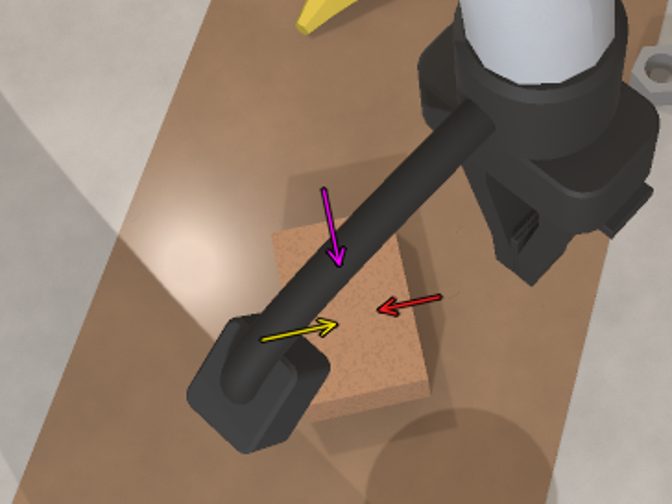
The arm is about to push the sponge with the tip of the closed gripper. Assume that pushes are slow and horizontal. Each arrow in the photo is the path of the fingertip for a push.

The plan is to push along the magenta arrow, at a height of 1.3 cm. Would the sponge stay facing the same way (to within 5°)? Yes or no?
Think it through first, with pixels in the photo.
The push goes from [323, 189] to [339, 264].
In the photo, it goes mostly down.
The center of mass is at [350, 314].
The push's line passes through the center of mass.
Pushing down, through the center of mass, slides it with almost no turn.
Answer: Yes
